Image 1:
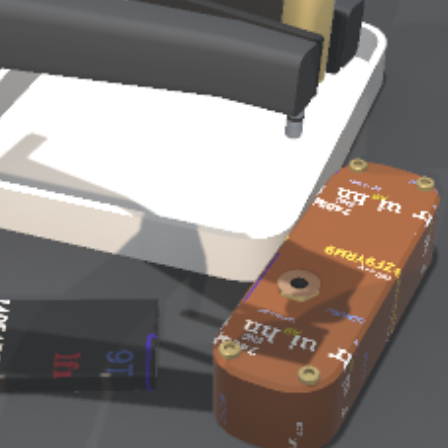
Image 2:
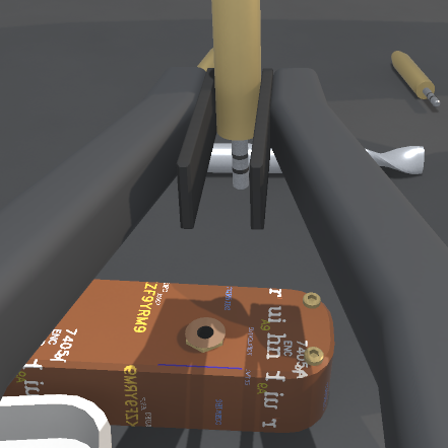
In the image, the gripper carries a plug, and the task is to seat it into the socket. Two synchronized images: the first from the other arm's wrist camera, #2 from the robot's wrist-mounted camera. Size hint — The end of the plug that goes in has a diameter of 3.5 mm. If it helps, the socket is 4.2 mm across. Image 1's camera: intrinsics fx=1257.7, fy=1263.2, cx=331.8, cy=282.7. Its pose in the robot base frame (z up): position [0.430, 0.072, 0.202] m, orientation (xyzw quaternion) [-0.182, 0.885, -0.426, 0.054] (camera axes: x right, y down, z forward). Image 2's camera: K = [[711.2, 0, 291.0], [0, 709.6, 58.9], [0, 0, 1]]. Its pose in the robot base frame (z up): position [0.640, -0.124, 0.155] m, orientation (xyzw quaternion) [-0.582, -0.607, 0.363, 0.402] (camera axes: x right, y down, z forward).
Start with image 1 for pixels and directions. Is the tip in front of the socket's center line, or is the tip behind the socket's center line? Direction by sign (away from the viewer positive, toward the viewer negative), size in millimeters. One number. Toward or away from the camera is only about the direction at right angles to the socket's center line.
-6.5
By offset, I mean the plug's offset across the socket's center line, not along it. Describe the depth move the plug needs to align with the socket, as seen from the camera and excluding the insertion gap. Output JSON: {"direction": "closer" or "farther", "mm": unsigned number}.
{"direction": "farther", "mm": 6.5}
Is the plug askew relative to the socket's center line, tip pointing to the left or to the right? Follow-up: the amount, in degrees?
4 deg left
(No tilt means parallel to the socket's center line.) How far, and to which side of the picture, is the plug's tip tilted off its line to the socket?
4° to the left
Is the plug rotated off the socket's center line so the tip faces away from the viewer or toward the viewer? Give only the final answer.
toward
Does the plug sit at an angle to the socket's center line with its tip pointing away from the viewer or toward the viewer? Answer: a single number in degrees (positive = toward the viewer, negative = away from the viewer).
+2
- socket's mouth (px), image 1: (299, 283)
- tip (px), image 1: (293, 136)
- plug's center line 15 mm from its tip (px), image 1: (301, 69)
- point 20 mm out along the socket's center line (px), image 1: (303, 212)
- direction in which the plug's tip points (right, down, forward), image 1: [-0.12, 0.79, 0.59]
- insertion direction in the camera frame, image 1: [-0.06, 0.77, 0.63]
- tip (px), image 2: (241, 186)
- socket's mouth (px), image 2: (205, 332)
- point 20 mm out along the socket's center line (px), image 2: (206, 268)
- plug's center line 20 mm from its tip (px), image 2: (238, 104)
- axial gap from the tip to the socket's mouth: 43.5 mm
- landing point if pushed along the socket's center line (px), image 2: (234, 335)
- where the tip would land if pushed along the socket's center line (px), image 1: (285, 301)
